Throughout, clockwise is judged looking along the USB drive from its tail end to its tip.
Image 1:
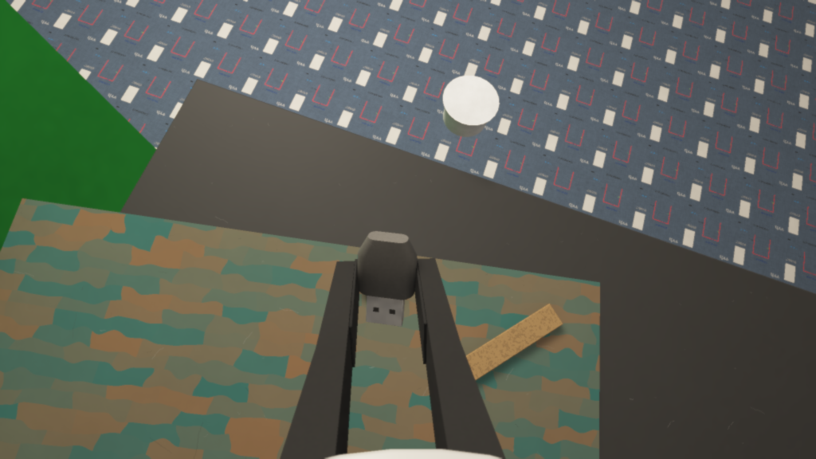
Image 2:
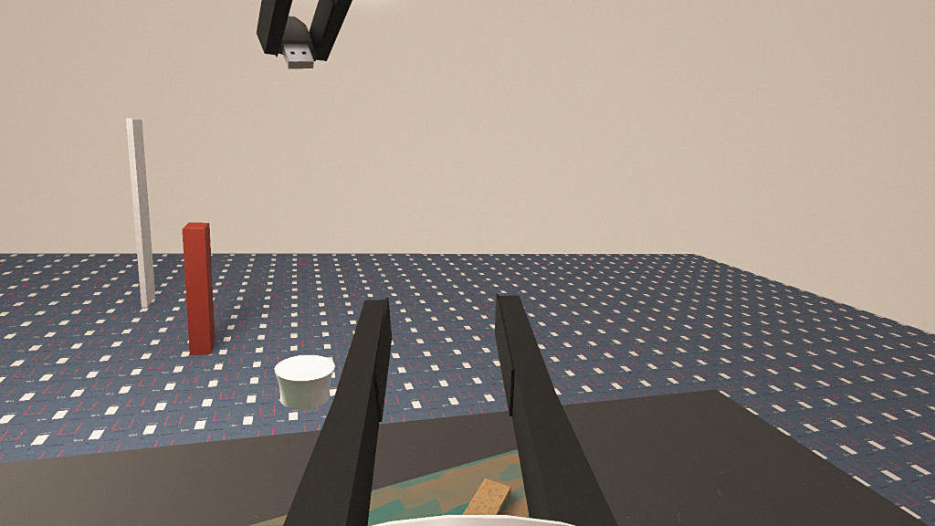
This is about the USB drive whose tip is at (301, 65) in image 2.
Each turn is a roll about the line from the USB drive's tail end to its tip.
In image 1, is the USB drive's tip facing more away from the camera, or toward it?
away
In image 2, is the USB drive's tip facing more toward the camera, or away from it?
toward
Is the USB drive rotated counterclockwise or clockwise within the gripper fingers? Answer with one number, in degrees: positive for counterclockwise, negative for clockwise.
-11
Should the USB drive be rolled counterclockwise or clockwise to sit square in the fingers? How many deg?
11 deg counterclockwise
